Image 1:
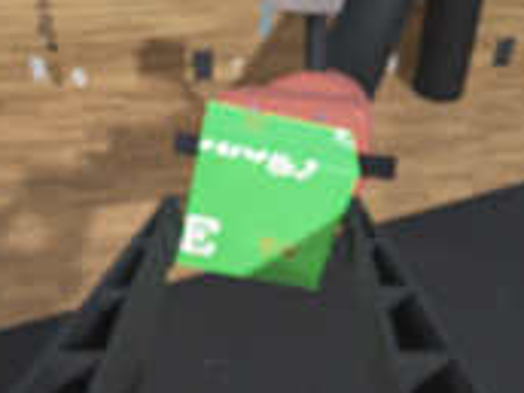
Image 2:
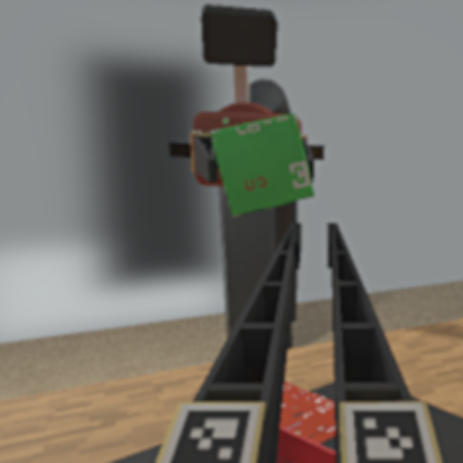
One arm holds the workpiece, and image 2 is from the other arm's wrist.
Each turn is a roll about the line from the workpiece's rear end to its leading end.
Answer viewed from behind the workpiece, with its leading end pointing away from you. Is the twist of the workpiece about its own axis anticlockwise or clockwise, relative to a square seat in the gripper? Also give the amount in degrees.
clockwise, 14°

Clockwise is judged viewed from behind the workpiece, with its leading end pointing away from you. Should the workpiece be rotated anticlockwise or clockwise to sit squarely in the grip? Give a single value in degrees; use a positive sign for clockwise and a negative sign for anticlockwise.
-14

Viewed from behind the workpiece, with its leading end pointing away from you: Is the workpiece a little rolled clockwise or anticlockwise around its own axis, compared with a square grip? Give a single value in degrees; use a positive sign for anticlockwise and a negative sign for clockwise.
-14

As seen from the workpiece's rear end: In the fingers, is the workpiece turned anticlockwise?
no
